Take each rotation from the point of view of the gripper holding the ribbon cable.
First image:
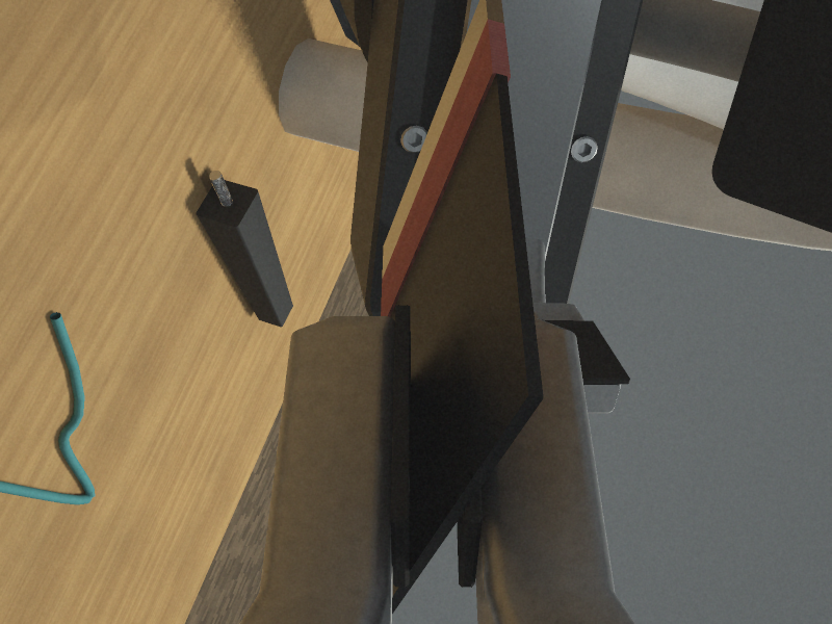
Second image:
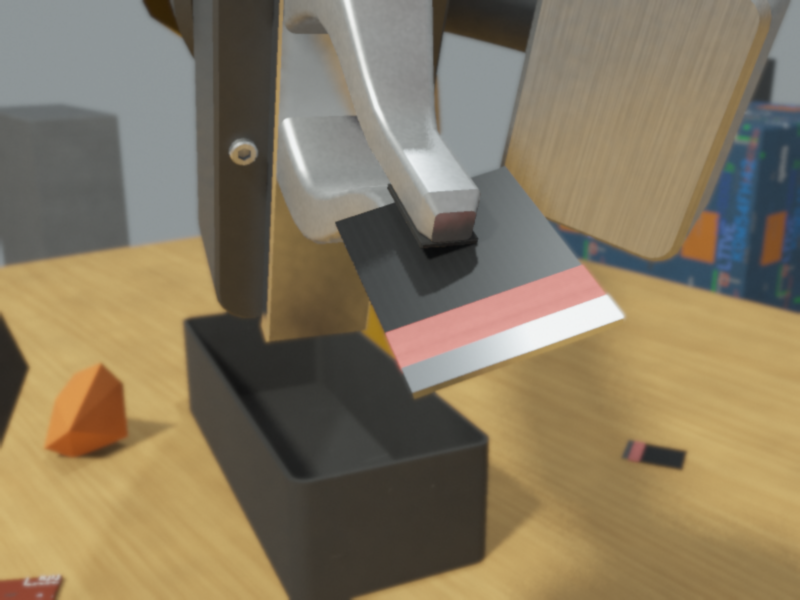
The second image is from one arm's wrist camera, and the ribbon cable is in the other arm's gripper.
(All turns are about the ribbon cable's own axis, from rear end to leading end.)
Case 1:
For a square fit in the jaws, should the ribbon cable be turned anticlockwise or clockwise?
Anticlockwise

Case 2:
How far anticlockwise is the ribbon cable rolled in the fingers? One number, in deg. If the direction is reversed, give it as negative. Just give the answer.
-17
